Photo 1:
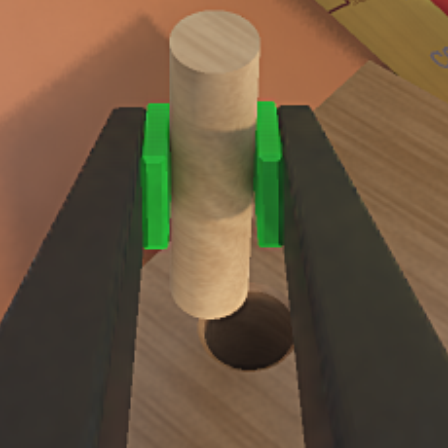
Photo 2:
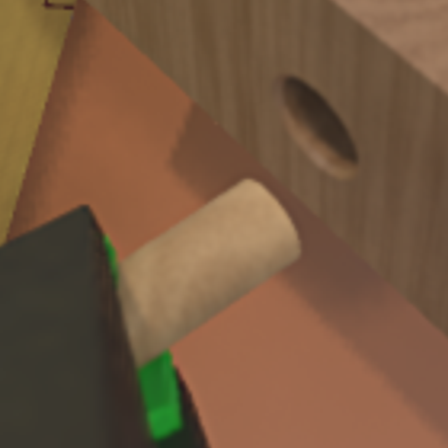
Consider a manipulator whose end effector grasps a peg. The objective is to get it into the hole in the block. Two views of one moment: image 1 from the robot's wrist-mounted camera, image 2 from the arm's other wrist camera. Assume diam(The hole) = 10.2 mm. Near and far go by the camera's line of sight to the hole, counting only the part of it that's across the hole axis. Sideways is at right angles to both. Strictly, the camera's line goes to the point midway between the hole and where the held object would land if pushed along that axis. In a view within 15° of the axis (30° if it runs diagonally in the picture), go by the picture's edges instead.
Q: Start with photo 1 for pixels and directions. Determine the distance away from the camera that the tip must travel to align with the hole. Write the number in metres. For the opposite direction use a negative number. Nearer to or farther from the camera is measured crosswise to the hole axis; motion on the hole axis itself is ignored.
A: 0.0010
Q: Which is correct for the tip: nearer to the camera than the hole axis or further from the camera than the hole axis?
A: nearer
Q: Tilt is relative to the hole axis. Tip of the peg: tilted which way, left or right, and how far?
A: 3.1° to the left
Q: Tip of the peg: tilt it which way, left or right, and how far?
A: 3.1° to the right
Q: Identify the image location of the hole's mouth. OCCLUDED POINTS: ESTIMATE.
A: x=249, y=325
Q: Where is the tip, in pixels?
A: x=209, y=285
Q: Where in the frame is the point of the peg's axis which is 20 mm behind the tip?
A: x=212, y=156
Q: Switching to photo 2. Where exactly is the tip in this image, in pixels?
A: x=269, y=220
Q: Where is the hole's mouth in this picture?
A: x=314, y=126
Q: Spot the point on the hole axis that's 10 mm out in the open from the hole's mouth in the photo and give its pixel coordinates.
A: x=231, y=188
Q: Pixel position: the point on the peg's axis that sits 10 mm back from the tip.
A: x=180, y=280
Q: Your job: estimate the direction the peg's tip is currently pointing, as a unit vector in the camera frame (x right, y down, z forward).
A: [0.81, -0.47, 0.35]
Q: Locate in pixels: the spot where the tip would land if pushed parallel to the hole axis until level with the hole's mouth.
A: x=341, y=165
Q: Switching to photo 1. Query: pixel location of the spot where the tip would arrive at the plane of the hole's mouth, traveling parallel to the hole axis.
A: x=212, y=335
